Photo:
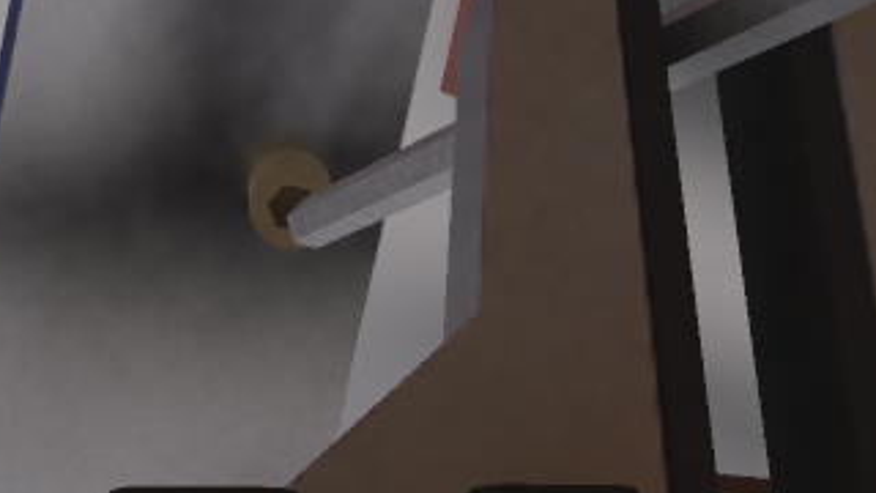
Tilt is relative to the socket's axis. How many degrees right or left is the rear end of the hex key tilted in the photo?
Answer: 21.6° right.
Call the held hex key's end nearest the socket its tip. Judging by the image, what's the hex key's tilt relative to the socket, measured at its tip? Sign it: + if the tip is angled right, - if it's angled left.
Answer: -21.6°
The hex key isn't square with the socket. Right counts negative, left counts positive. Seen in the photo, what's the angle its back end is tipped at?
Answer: -21.6°
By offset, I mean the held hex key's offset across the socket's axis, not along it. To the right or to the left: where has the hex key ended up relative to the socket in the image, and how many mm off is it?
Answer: To the right, 1.0 mm
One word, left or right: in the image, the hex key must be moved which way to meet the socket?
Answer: left
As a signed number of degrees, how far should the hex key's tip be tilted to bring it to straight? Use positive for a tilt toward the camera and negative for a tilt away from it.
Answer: +24.5°
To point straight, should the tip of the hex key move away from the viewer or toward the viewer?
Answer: toward
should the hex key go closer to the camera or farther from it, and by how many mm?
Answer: farther from the camera, 0.6 mm
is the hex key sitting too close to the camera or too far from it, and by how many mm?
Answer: too close to the camera, 0.6 mm
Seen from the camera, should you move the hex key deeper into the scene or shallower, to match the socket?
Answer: Deeper
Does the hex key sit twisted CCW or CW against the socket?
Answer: It sits twisted 6.7° CW.
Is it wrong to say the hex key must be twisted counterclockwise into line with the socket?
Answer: No
